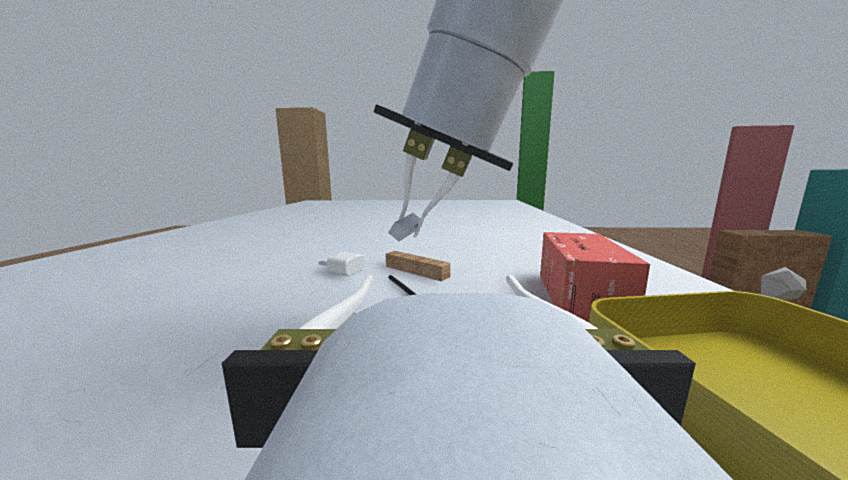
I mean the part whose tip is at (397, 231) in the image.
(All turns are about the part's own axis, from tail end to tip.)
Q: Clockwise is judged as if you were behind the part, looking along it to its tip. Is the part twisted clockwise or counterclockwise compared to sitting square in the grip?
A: Counterclockwise

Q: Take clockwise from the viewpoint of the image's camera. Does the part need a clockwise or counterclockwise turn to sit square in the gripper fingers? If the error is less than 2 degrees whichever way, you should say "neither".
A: Counterclockwise

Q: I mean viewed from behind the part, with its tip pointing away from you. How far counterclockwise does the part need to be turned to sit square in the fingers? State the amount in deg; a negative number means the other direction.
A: -11

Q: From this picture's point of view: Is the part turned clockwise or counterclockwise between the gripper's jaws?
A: Clockwise

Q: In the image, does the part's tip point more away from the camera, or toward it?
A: Toward
